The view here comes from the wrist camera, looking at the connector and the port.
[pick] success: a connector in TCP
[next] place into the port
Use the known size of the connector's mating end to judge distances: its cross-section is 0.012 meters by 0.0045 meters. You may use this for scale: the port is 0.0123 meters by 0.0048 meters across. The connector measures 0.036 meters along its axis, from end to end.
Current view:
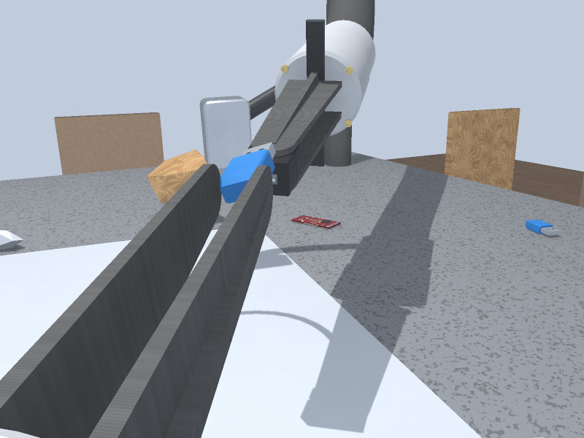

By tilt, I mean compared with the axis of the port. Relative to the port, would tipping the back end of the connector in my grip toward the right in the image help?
No

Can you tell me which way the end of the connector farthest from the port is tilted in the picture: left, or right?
Right

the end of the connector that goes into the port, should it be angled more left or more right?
right

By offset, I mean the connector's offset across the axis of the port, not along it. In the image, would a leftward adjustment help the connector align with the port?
Yes

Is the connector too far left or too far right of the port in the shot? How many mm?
Right, 3.4 mm

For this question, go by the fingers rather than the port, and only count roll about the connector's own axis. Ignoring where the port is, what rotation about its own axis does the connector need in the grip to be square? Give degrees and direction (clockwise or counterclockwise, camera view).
17° clockwise

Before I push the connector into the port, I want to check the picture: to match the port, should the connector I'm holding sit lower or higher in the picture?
lower

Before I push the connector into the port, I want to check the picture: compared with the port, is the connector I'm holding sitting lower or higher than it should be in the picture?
higher

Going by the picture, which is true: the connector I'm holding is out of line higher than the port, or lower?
higher

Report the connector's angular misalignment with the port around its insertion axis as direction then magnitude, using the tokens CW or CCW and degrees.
CCW 17
